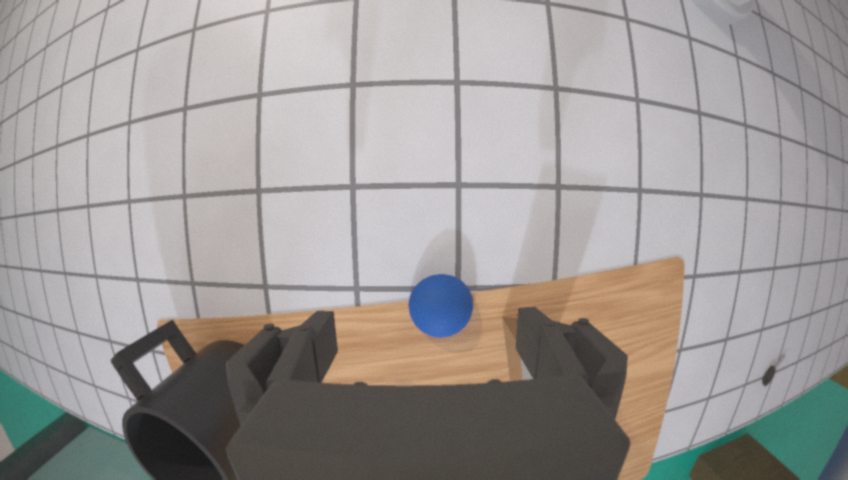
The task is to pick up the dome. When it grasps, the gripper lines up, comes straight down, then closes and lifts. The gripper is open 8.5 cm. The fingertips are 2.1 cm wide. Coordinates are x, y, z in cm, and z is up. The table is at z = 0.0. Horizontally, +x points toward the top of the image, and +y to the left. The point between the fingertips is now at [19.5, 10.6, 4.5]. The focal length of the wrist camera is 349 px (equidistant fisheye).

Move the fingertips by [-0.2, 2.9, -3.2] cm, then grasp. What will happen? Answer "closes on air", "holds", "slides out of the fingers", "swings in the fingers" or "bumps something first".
bumps something first

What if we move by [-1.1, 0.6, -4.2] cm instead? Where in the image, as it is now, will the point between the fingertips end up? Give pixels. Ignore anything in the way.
[415, 321]

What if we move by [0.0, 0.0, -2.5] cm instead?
[426, 313]

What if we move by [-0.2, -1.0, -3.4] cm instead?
[444, 311]

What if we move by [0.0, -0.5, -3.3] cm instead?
[435, 309]
